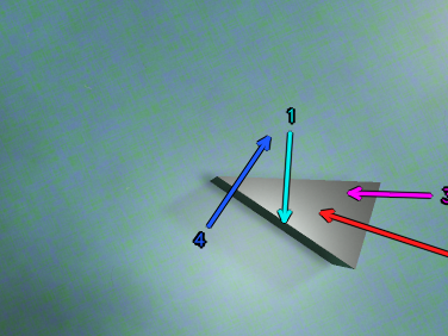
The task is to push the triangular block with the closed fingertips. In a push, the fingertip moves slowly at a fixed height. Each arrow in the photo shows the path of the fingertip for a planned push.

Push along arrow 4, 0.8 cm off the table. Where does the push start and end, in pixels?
From (208, 226) to (268, 138)

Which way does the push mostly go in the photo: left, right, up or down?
up

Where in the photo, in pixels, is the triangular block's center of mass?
(307, 209)

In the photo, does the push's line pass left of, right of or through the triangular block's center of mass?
Left of it

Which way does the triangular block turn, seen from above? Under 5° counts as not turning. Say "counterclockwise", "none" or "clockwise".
clockwise
